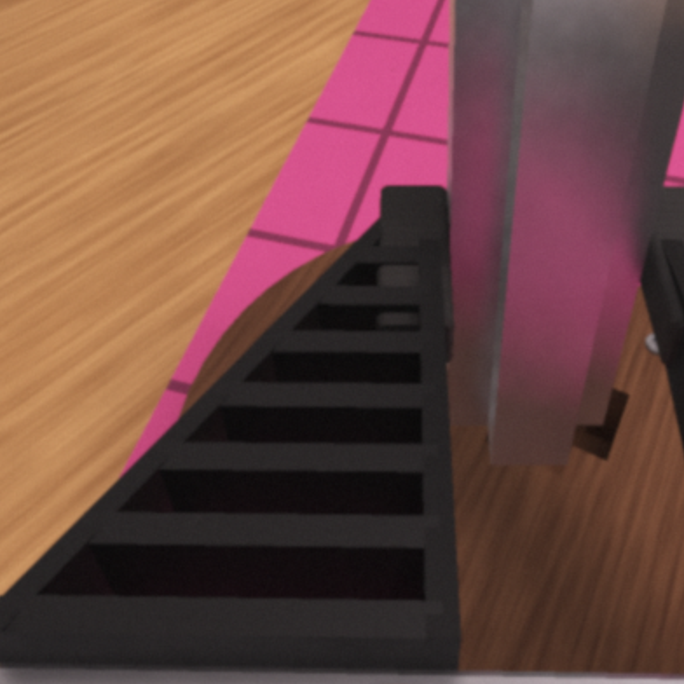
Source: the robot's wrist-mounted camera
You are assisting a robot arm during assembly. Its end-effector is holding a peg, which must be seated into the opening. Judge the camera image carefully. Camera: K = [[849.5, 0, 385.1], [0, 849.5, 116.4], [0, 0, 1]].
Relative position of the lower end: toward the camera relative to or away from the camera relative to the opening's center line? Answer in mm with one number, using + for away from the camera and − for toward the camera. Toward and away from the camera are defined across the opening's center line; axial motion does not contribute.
-14.3

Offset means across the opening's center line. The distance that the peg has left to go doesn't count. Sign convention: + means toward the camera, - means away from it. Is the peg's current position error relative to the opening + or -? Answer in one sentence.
The error is +.

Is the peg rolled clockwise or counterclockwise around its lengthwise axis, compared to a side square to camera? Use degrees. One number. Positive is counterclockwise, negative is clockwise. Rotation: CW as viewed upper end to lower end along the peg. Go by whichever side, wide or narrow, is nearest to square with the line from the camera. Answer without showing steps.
12.0

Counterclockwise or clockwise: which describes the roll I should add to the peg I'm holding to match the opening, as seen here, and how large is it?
Clockwise, 27.0°.

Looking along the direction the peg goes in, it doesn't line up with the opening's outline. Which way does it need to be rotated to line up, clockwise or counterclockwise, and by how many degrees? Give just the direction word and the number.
clockwise 27.0
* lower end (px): (520, 392)
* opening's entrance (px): (548, 396)
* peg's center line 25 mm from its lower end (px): (533, 289)
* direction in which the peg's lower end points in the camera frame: [0.04, 0.75, 0.66]
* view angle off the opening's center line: 31.4°
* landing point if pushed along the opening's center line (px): (511, 465)
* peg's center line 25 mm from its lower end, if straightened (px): (533, 289)
